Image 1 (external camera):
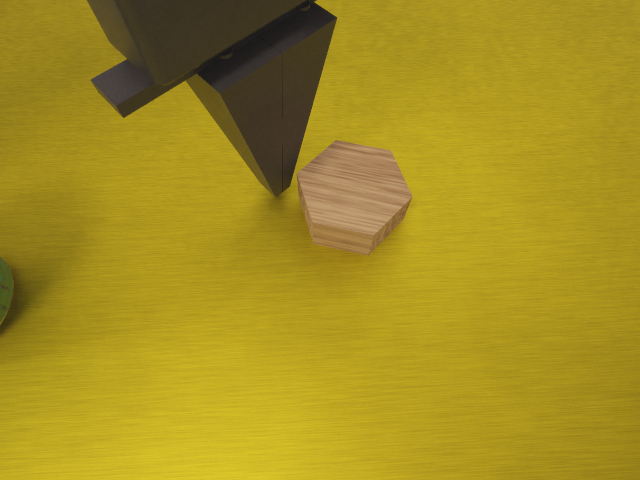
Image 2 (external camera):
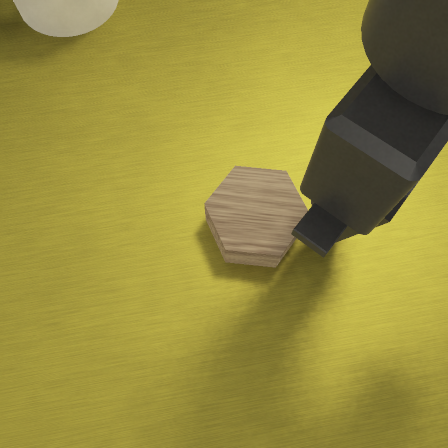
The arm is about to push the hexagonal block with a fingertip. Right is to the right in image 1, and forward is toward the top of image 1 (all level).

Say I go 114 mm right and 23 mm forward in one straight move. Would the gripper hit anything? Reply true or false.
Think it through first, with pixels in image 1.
Path of the gripper's tip: (275, 186) to (462, 154)
Height above the table: 5 mm to 5 mm
After 7 mm, a finger hits the hexagonal block at (309, 162).
Answer: true
